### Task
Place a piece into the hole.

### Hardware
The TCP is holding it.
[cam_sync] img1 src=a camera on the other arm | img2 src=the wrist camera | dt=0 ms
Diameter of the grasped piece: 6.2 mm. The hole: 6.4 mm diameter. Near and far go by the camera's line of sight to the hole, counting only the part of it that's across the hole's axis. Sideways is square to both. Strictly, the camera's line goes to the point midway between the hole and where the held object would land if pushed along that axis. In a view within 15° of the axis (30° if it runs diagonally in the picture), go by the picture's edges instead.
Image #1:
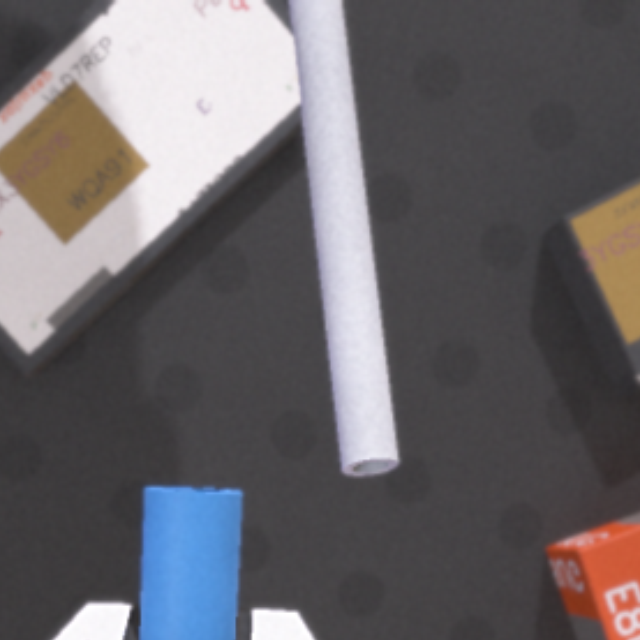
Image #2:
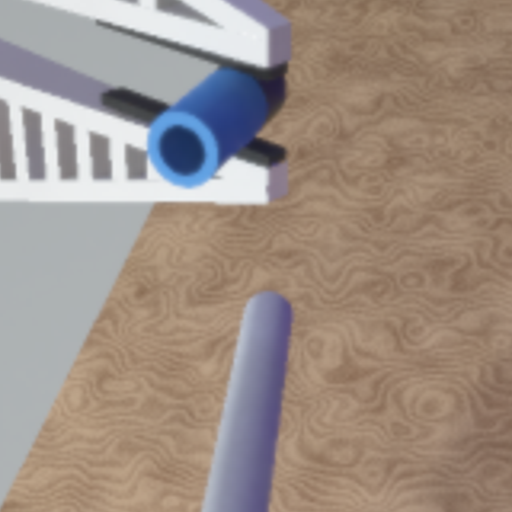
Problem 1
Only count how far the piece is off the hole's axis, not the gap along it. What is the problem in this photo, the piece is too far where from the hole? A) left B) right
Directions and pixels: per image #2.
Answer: B
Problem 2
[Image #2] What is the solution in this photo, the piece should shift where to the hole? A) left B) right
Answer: A
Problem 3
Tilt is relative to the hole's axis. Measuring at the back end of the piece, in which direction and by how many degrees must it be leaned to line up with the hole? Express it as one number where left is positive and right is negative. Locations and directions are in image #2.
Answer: +8°
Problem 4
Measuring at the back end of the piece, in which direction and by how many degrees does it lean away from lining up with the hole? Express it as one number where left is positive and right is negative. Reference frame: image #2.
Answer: -8°
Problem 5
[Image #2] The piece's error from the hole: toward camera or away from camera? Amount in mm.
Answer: Away from camera, 6.3 mm.
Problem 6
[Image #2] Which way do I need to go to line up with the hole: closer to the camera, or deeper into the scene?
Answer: Closer to the camera.
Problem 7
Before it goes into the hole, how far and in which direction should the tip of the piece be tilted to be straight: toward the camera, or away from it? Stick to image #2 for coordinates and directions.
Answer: 18° toward the camera
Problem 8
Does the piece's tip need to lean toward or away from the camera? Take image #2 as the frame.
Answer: It needs to lean toward the camera.
